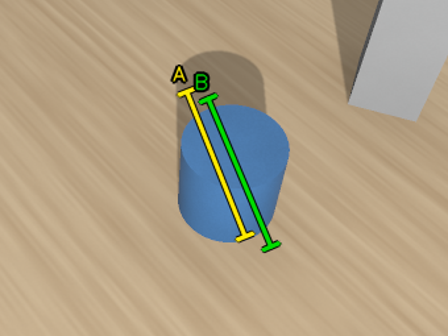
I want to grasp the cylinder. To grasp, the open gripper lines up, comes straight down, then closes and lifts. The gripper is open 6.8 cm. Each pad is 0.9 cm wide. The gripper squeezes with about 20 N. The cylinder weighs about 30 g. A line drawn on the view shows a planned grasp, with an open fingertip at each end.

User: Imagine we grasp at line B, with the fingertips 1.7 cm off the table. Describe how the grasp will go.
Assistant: It's held firmly, and lifts cleanly.
